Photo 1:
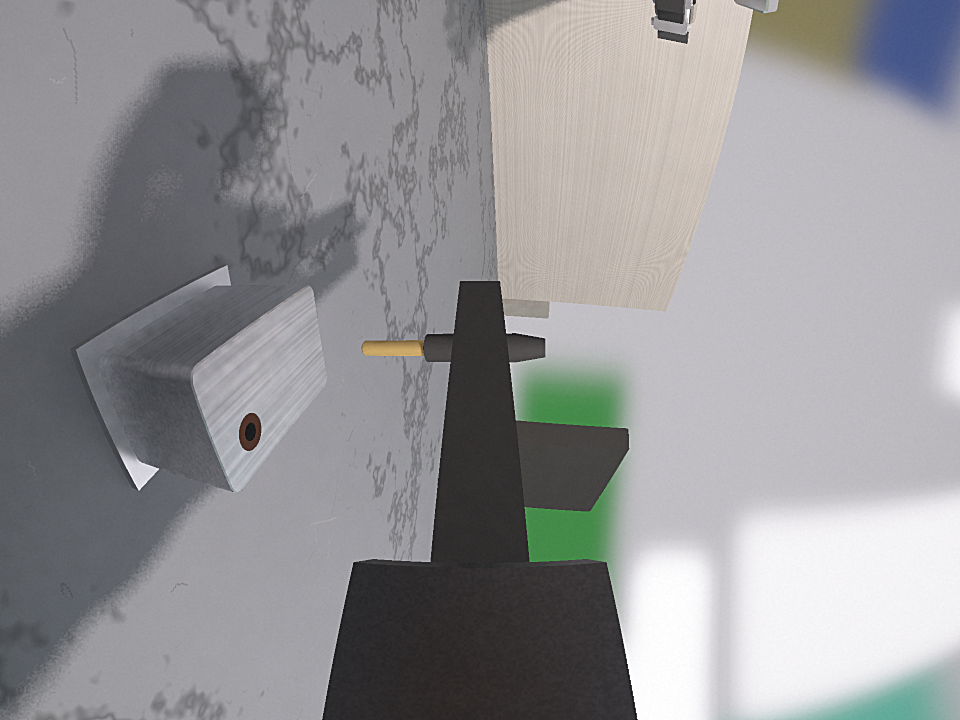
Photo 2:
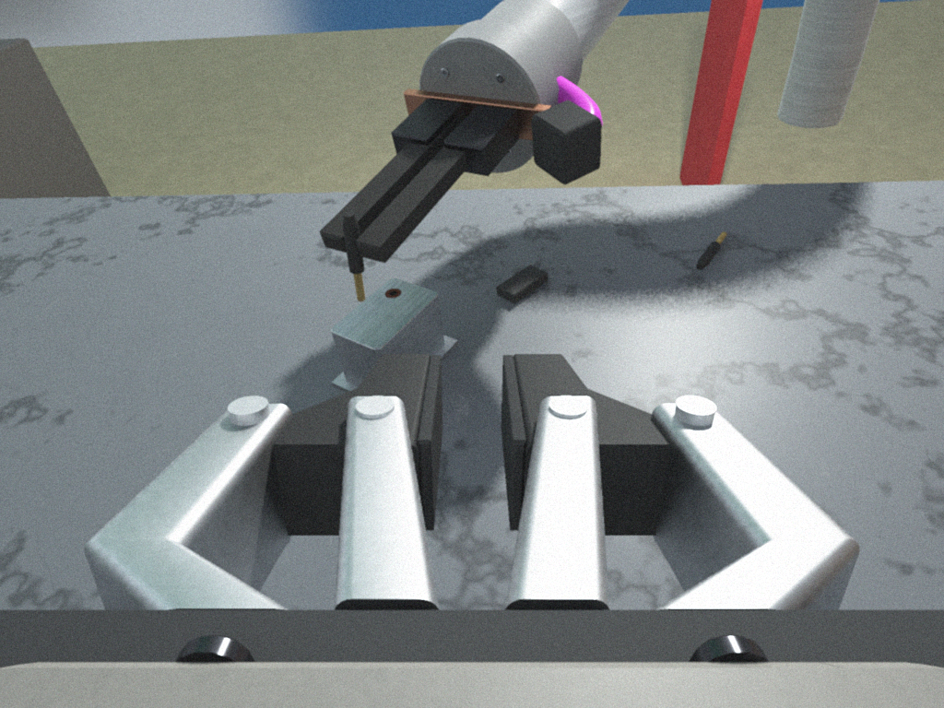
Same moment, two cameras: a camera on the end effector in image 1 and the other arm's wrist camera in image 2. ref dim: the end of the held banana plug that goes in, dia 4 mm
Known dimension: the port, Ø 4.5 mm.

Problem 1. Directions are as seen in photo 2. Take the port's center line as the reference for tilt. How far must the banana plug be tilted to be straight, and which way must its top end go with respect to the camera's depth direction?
3 degrees, top end away from the camera
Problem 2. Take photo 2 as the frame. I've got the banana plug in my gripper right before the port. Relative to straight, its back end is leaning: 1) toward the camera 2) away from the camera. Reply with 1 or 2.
1
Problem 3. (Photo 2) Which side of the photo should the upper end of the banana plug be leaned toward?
The left.
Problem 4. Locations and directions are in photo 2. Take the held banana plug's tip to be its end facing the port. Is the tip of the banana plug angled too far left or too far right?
Too far left
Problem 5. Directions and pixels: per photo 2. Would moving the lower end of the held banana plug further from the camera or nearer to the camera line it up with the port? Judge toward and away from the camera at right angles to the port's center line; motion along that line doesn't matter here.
further
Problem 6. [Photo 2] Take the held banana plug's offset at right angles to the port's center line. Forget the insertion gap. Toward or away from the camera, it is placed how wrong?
Too much toward the camera
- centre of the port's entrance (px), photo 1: (250, 431)
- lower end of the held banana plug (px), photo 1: (363, 348)
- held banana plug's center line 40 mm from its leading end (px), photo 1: (514, 347)
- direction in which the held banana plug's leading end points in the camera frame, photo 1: [-0.98, 0.00, 0.18]
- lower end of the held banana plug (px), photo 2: (361, 299)
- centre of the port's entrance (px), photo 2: (393, 293)
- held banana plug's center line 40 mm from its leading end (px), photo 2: (351, 228)
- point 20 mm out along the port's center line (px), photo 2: (387, 262)
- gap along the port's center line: 19.0 mm
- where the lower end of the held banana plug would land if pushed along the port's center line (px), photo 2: (368, 329)
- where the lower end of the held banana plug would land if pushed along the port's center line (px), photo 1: (302, 343)
